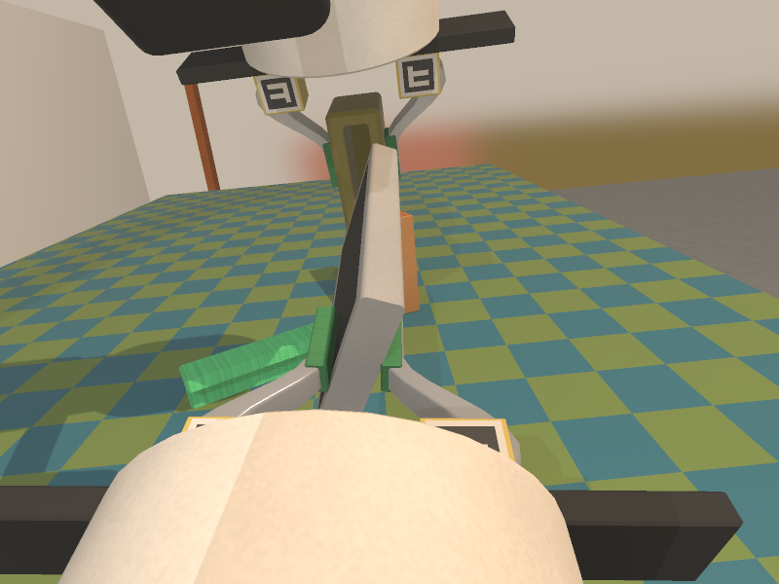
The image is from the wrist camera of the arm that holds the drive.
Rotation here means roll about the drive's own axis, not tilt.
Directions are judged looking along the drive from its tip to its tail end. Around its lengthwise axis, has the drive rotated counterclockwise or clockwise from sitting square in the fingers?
Counterclockwise

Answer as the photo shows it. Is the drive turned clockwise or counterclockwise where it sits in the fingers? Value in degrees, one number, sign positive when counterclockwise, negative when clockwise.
-17

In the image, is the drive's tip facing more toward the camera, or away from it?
Away
